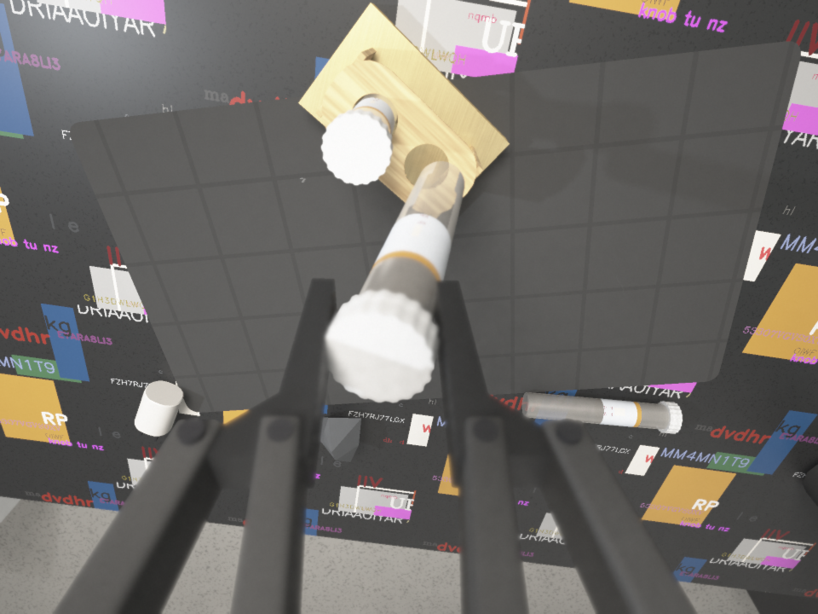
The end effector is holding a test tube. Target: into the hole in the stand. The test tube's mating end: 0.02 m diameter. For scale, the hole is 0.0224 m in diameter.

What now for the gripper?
Tilt the test tube's rear end 8 deg to the right and 2 deg toward the top of the picture, pivoting on its leading end. Shift the test tube 0.006 m to the left and 0.002 m toward the bottom of the picture. Then push it straight in.
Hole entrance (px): (426, 167)
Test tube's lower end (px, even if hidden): (441, 184)
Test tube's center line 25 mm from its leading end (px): (433, 205)
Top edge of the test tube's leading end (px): (442, 163)
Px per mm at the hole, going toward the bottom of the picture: 2.0
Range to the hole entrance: 25.2 cm
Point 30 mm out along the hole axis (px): (426, 184)
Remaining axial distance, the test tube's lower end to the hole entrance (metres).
Hard to tell from nearly end-on: probably 0.016 to 0.042 m. A look from the side would help.
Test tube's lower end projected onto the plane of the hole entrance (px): (439, 162)
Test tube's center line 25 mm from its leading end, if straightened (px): (443, 202)
